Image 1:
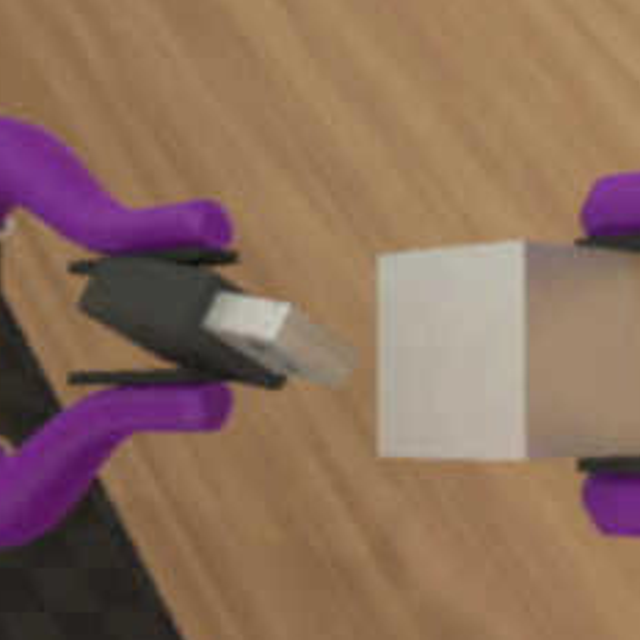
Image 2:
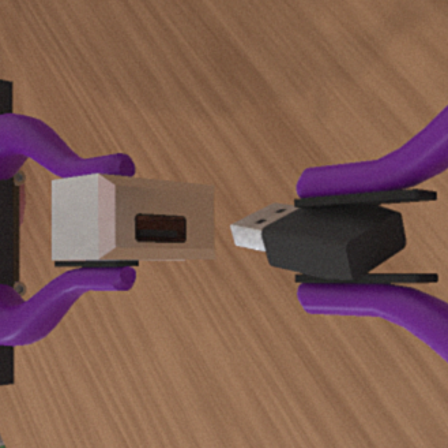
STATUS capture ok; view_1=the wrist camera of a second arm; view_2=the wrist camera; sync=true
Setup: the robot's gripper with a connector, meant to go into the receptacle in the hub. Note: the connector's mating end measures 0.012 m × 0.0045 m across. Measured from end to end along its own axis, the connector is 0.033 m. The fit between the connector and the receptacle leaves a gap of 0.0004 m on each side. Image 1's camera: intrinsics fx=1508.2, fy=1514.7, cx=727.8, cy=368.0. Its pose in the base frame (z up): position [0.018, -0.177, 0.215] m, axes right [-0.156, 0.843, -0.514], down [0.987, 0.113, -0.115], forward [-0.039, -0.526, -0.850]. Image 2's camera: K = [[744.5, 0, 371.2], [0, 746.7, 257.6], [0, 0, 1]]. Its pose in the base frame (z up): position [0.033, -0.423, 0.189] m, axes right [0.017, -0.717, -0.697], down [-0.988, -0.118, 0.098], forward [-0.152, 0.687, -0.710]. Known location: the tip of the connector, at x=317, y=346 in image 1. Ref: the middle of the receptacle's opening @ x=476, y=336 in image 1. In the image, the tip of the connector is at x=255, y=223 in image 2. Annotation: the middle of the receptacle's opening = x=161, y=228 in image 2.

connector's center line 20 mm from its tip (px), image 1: x=203, y=324
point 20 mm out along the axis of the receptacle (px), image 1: x=345, y=343
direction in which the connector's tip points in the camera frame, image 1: [0.82, 0.14, -0.56]
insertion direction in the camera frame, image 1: [0.79, -0.02, -0.61]
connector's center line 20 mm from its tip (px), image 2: x=324, y=235
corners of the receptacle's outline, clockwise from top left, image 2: x=136, y=215, x=184, y=218, x=184, y=241, x=136, y=240
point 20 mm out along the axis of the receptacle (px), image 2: x=221, y=225
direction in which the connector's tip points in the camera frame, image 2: [-0.74, -0.14, 0.66]
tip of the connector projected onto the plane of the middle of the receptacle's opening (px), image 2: x=169, y=228
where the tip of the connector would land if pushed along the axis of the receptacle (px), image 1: x=492, y=338
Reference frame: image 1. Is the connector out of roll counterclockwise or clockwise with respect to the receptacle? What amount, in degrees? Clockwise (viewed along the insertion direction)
25° counterclockwise
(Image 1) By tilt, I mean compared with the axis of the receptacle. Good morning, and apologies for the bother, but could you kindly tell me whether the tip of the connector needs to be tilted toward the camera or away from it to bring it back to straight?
Toward
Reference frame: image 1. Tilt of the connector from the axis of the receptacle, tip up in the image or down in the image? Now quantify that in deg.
9° down
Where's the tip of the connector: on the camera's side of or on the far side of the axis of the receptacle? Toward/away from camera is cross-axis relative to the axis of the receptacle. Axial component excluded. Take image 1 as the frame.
far side
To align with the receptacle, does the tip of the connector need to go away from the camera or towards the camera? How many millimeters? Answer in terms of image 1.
2.1 mm towards
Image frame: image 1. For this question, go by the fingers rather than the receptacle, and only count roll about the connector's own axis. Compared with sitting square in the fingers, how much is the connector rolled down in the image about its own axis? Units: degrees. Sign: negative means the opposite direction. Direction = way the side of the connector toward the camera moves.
-25
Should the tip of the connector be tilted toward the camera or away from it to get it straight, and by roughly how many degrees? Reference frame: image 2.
Toward the camera, 4°
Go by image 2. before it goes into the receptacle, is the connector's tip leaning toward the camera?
no
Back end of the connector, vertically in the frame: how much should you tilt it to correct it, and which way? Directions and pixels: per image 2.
9°, up
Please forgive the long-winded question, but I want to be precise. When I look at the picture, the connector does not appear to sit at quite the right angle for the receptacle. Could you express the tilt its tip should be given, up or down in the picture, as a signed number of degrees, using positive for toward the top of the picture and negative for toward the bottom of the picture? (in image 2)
-9°
